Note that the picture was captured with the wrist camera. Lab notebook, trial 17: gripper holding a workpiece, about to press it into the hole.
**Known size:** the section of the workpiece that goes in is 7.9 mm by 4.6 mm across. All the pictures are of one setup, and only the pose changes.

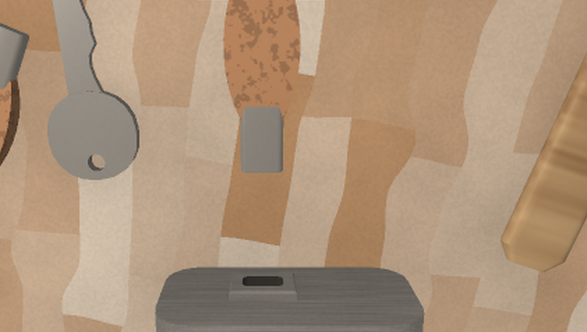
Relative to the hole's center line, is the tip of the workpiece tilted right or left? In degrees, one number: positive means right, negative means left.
0
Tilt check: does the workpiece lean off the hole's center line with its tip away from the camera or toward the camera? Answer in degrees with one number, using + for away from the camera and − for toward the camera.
0
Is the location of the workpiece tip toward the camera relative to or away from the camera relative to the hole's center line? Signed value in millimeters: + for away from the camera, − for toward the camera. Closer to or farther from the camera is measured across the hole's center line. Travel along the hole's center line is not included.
-3
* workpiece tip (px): (261,170)

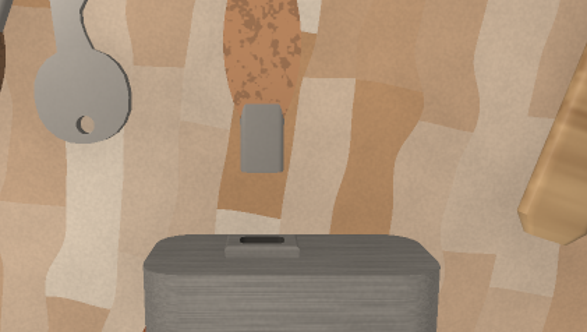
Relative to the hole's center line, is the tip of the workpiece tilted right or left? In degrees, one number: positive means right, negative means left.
0
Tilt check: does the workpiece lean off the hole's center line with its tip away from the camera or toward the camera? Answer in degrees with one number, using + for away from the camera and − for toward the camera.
0
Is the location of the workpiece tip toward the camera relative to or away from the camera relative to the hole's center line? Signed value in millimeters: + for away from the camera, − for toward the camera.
0
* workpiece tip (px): (262,170)

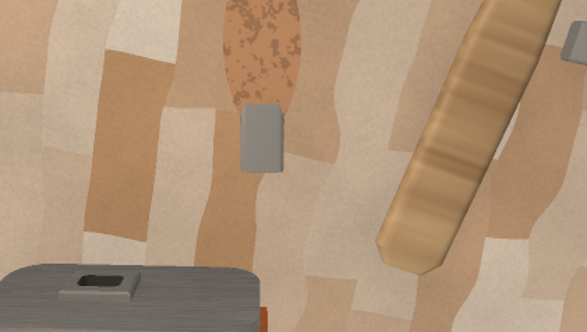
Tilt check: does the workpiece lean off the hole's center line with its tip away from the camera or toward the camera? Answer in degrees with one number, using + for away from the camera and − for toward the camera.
-6
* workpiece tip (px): (262,170)

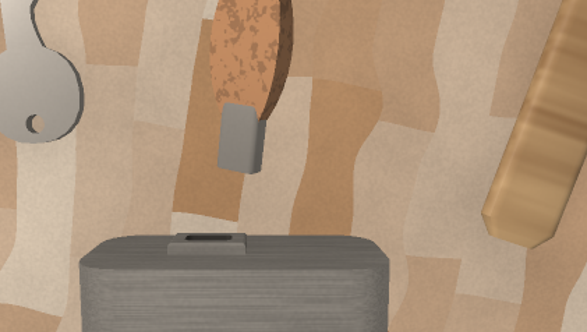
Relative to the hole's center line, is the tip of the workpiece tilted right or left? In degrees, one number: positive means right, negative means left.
-6
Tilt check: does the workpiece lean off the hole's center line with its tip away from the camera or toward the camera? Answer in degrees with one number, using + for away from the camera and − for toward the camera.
7
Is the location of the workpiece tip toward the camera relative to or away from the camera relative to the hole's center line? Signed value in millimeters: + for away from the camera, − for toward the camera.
6
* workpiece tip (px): (238,169)

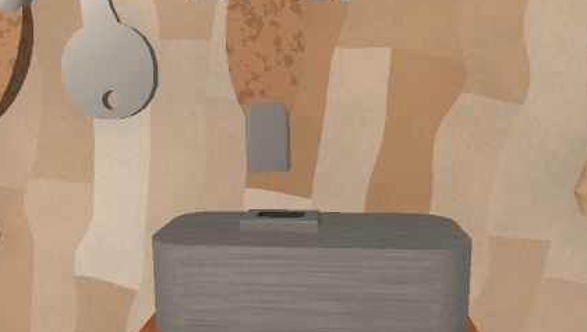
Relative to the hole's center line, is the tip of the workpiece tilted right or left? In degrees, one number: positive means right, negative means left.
1
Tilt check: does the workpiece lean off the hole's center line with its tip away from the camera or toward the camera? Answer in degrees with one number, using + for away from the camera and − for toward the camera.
-1
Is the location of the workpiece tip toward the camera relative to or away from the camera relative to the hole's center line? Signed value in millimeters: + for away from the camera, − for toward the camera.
4
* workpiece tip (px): (268,170)

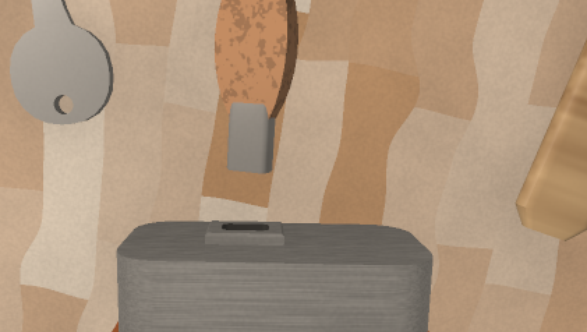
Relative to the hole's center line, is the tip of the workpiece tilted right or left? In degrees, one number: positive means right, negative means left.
-2
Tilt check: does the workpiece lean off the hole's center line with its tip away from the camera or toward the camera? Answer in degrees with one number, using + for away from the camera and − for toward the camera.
0
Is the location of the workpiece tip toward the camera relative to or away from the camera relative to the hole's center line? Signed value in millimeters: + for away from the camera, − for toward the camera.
6
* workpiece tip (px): (249,170)

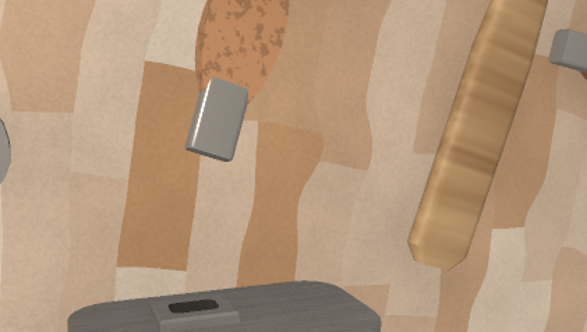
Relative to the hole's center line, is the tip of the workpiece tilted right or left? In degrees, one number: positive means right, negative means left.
-16
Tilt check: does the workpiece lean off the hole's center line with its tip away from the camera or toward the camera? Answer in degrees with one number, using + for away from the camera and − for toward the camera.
-15
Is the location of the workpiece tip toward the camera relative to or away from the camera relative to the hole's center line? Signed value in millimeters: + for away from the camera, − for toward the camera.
1
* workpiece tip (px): (208,154)
